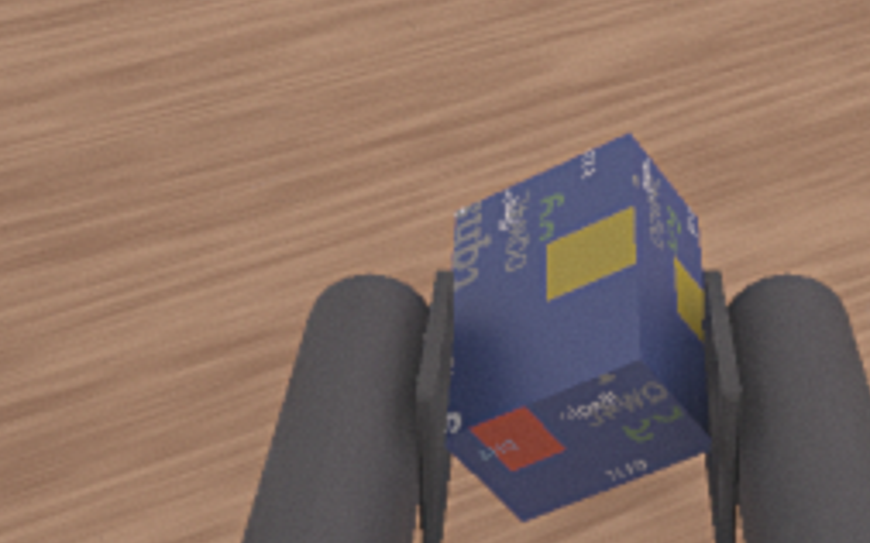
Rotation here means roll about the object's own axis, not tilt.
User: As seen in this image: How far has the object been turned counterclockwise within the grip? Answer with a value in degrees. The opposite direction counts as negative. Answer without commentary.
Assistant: +31
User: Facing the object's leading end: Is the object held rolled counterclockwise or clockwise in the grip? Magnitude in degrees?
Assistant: Clockwise, 31 deg
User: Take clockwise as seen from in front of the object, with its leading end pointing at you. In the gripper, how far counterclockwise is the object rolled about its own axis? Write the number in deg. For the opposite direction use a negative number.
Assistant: -31
